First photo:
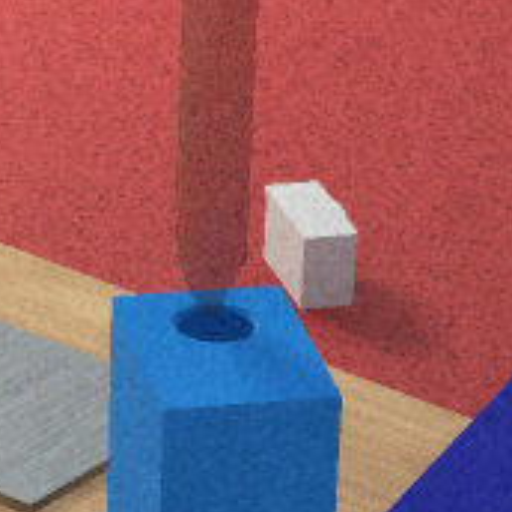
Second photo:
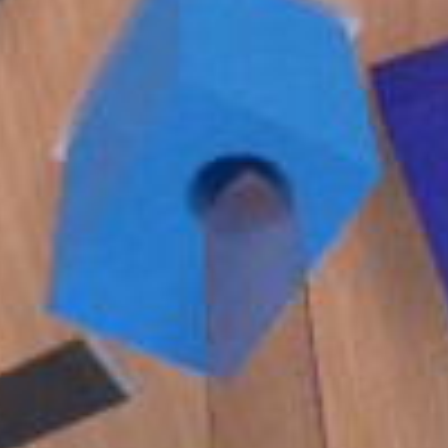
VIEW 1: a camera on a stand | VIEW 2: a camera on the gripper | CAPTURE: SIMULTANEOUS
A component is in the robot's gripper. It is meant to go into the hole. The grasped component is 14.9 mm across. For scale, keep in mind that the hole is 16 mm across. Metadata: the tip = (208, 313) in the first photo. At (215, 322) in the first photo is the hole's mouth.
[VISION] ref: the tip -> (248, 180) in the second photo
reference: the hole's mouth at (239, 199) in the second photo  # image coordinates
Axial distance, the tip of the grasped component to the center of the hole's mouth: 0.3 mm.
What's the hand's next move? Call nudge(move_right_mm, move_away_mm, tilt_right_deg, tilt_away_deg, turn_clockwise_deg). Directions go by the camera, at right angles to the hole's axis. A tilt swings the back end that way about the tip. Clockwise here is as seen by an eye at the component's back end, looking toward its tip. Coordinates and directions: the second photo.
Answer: nudge(-1.7, 3.7, 0, 0, 0)
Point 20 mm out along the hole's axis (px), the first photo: (218, 234)
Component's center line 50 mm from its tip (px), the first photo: (216, 87)
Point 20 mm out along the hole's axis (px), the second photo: (243, 271)
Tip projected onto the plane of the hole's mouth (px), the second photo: (248, 179)
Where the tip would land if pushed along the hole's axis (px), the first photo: (208, 314)
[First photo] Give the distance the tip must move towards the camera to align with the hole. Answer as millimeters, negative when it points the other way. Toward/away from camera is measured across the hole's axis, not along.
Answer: 3.8
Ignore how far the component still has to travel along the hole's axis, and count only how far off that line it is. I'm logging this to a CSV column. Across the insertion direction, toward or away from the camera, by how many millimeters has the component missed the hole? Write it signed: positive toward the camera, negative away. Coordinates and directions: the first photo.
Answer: -3.8
